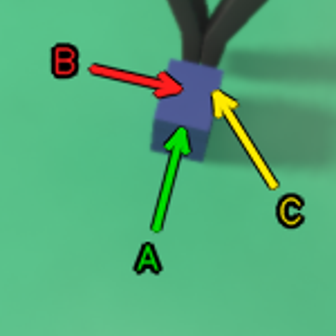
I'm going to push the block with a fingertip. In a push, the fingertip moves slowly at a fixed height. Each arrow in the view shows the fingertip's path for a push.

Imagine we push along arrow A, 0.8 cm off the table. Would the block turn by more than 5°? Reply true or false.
false
